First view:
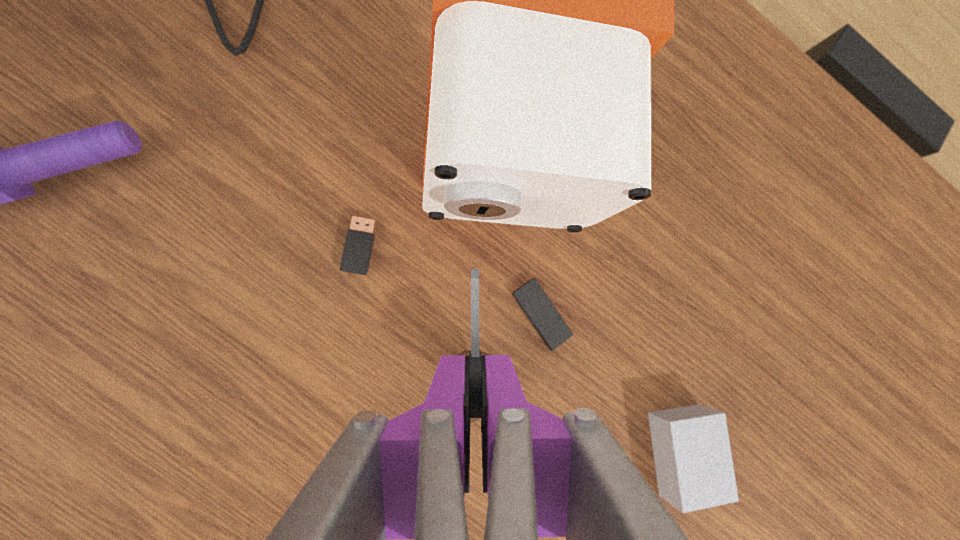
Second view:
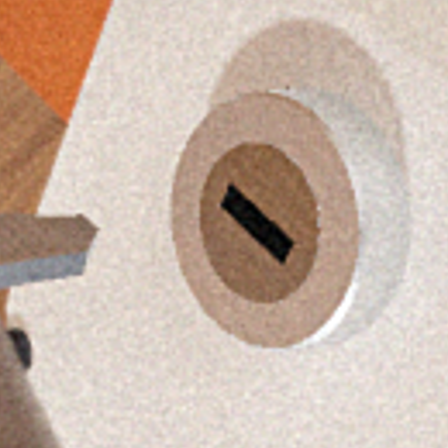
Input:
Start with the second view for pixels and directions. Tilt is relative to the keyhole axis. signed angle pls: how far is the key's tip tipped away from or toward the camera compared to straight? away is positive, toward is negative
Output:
-4°

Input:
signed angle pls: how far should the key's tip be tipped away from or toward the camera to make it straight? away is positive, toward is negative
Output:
+4°

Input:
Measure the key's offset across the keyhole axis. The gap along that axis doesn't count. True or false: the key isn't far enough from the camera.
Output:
True

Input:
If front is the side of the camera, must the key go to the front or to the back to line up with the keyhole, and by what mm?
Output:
To the back, 1 mm.

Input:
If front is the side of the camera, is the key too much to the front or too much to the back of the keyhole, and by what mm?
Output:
Too much to the front, 1 mm.

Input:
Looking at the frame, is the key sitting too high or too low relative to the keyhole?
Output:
Too high

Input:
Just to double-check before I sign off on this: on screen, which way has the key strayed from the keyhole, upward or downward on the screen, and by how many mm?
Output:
Upward, 1 mm

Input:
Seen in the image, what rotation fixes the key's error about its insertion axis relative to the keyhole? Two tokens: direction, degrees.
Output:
clockwise 9

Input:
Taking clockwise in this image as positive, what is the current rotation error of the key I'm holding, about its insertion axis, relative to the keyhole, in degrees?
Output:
-9°
